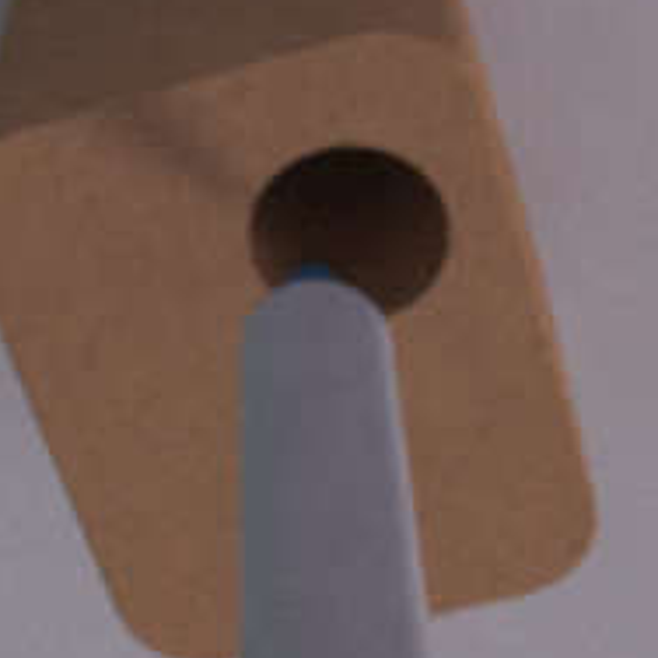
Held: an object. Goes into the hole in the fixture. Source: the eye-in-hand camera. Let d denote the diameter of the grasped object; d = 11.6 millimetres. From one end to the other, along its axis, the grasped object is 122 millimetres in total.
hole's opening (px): [348, 236]
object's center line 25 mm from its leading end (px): [319, 408]
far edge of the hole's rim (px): [352, 324]
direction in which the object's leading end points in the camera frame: [0.05, -0.42, 0.91]
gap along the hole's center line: 3.0 mm
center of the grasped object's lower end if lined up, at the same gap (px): [349, 253]
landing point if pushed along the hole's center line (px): [309, 245]
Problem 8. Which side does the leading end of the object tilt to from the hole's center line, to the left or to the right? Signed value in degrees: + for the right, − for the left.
-1
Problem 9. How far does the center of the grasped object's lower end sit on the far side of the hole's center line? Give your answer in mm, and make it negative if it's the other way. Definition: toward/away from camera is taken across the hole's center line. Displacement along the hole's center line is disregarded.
0.7
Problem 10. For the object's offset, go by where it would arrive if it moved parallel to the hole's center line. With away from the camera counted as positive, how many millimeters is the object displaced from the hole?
0.7 mm
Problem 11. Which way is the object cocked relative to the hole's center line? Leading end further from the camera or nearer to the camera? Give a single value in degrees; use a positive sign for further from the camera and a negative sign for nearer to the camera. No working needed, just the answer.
3
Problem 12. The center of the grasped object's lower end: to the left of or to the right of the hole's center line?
left
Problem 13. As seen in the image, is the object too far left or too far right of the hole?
Too far left
